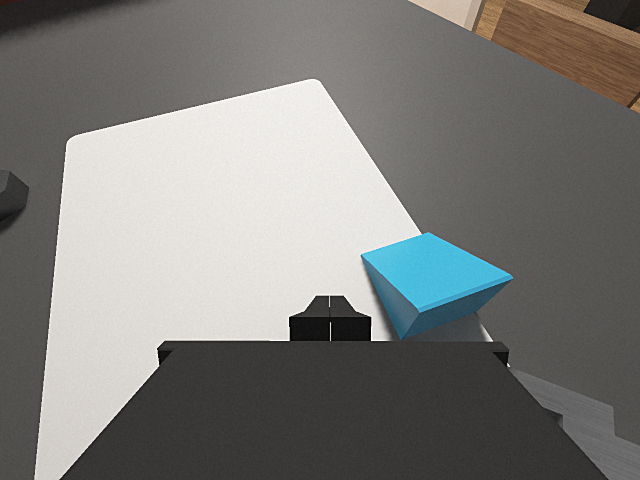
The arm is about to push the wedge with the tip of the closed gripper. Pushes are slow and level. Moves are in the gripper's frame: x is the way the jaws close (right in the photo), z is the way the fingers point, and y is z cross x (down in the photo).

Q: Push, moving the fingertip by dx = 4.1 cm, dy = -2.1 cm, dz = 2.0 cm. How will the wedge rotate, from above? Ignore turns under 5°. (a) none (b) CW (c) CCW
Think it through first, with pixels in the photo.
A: The push goes from (329, 311) to (405, 260).
In the photo, it goes mostly right.
The center of mass is at (428, 283).
The push's line passes above the center of mass.
Pushing right, above the center of mass, turns it clockwise.
Answer: b
